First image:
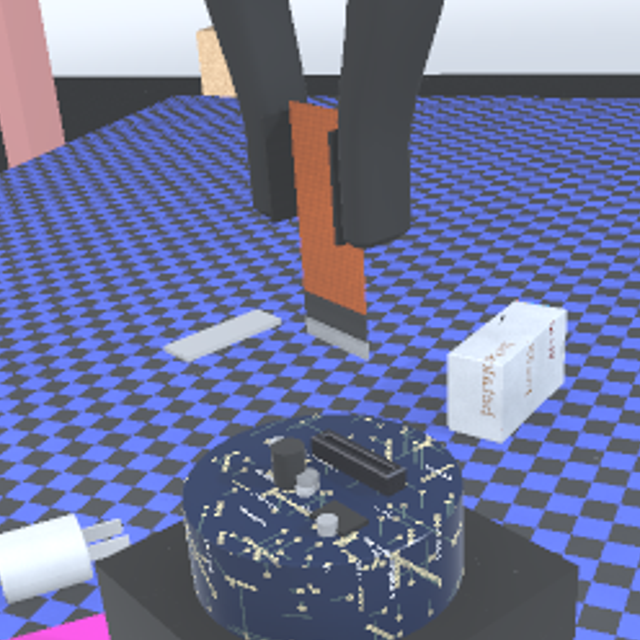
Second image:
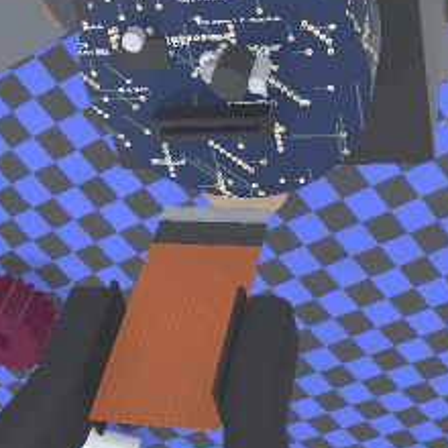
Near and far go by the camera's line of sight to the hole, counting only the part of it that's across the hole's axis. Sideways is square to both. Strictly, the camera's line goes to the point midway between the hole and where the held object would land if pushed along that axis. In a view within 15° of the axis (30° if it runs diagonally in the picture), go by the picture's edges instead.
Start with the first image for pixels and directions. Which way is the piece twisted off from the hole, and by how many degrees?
Clockwise, 2°
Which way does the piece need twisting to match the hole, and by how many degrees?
Counterclockwise, 2°
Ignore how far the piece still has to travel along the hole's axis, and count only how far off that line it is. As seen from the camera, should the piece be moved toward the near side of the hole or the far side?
near
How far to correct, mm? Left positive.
-3 mm
